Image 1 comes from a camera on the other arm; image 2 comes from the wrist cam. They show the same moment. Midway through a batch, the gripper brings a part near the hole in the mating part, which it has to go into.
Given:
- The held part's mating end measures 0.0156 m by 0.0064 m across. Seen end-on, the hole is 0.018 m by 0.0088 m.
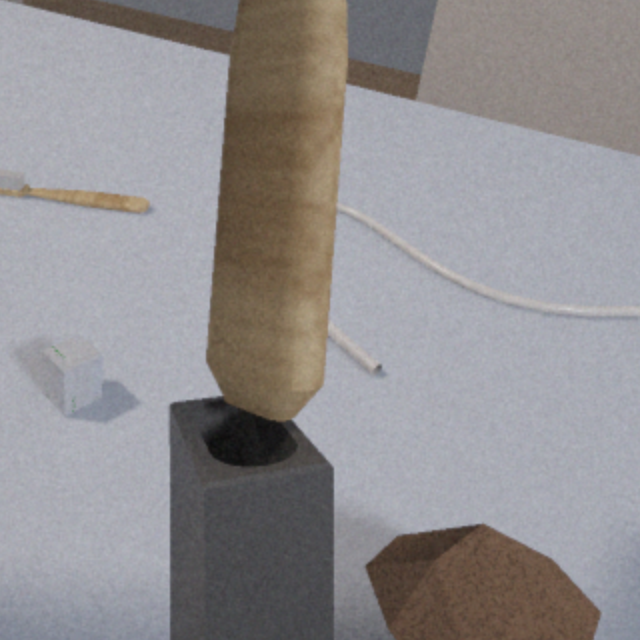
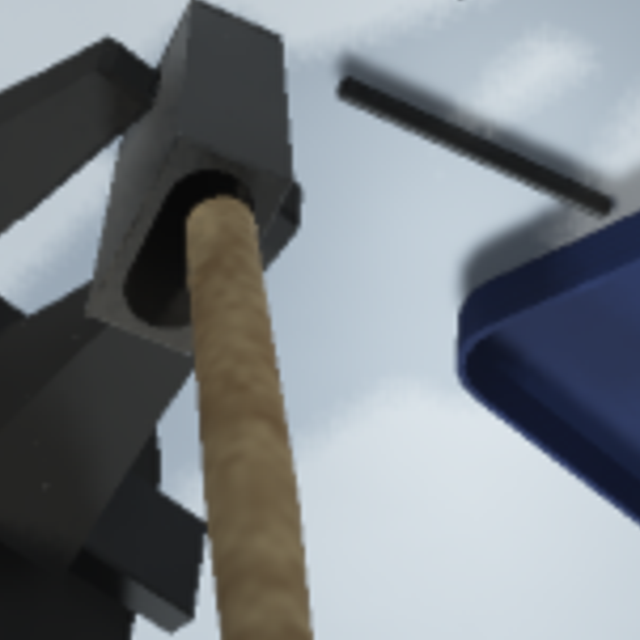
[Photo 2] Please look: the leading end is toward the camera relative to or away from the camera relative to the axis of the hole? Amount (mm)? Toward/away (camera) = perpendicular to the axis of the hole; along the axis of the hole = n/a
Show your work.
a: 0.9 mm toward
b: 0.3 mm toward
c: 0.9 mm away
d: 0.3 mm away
Photo 2: leading end at (222, 248), hole at (188, 250)
Photo 1: leading end at (259, 407), hole at (241, 428)
Let g be the gap along the axis, d the offset away from photo 2's camera, and s the offset to the right in photo 2
s ≈ 3.2 mm
In photo 2 it looks -0.3 mm out along the axis: 0.5 g + 0.86 d - 0.02 s = -0.3
In photo 1 it looks 2.1 mm out along the axis: 0.93 g - 0.3 d + 0.23 s = 2.1
Solving: g = 1.2 mm, d = -0.9 mm
Final answer: a

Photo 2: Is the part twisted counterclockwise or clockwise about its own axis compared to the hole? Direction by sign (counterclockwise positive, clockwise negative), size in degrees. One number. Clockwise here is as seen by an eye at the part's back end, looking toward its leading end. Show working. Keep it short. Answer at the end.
Across its leading end, its midline runs from (202, 251) to (242, 245)
Matched to the hole, that would run from (204, 241) to (240, 254)
So it's rolled about 31° counterclockwise
Final answer: 31

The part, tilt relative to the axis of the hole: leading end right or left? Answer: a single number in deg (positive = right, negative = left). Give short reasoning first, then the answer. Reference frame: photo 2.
Leading end at (222, 248)
30 mm back along its center line: (247, 468)
If it were straight, that would be at (217, 458)
The difference has a component of 31.3 px right
At about 13.46 px/mm, that's 31.3 / 13.46 = 2.3 mm
Its back end leans asin(2.3 / 30) = 4° that way, so its leading end points left
Final answer: -4

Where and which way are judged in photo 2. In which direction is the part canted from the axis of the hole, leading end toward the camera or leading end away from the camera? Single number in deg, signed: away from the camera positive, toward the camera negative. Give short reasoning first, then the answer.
Leading end at (222, 248)
30 mm back along its center line: (247, 468)
If it were straight, that would be at (217, 458)
The difference has a component of 10.1 px away from the camera
At about 11.61 px/mm, that's 10.1 / 11.61 = 0.9 mm
Its back end leans asin(0.9 / 30) = 2° that way, so its leading end points toward the camera
Final answer: -2

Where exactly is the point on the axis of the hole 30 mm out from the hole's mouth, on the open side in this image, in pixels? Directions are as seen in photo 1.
(241, 146)

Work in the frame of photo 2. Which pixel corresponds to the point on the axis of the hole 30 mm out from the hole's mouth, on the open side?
(173, 458)

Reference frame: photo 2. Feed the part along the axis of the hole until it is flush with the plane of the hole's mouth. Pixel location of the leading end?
(222, 241)

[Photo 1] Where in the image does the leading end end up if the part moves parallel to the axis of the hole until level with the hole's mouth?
(259, 417)

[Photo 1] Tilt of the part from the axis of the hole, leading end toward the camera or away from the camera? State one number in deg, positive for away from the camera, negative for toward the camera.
-1
